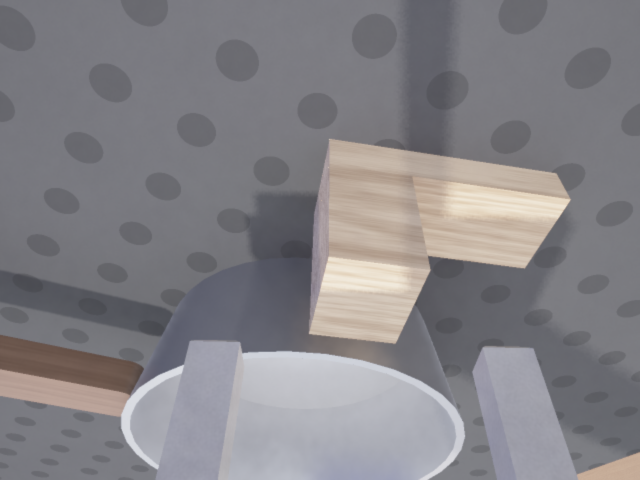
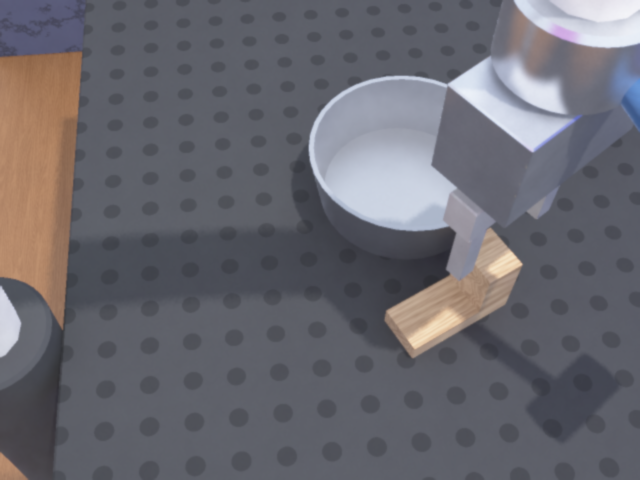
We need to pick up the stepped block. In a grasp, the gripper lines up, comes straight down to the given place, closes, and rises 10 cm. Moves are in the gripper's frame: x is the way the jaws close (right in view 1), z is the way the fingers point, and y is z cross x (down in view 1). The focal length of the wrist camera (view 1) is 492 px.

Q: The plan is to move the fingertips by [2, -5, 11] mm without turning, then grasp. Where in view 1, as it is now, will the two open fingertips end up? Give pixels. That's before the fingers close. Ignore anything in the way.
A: [255, 306] and [480, 311]

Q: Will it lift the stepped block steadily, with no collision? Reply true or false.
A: false

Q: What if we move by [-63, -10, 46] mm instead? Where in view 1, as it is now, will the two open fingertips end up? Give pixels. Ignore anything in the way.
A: [60, 204] and [252, 208]

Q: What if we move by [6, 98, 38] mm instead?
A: [287, 401] and [421, 404]
